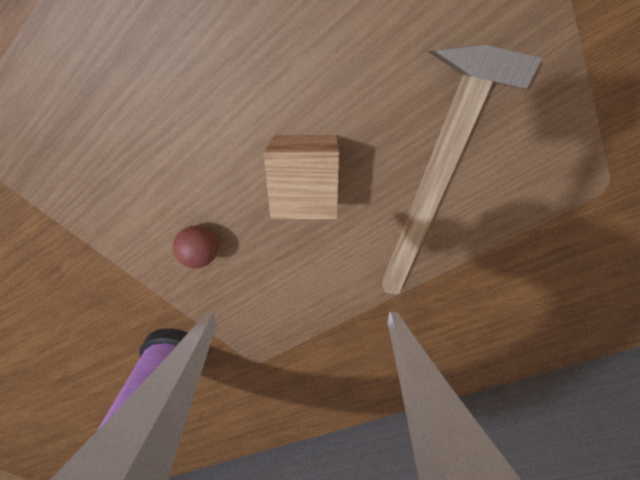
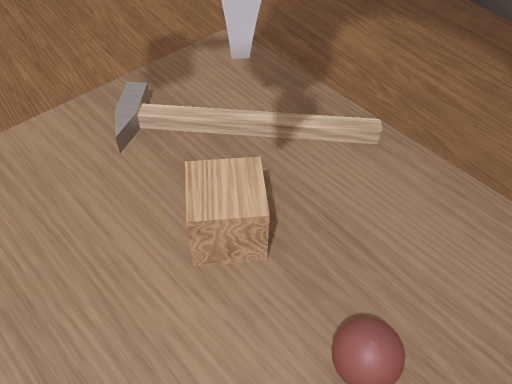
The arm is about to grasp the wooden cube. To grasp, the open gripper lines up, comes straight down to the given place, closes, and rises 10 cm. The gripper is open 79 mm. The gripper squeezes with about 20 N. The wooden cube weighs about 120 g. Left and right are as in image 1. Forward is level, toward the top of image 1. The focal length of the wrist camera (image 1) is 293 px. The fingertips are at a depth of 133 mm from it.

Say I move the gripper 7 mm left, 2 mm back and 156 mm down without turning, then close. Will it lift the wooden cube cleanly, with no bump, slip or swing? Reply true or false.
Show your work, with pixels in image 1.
Open fingertips: (260, 188) and (347, 188)
Their height above the table: 34 mm
Way in: clear.
The fingers overlap it by 24 mm from their tips.
Width at the pads: 57 mm
Once gripped, the pads press on it head-on.
Weight: about 120 g
Center of mass: (304, 175), 10 mm horizontally from the middle of where it's gripped
The pads can hold that.
Answer: true

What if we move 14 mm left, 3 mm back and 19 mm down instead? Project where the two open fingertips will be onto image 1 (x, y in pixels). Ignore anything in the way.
(200, 294) and (353, 293)

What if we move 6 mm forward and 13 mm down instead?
(221, 287) and (385, 286)
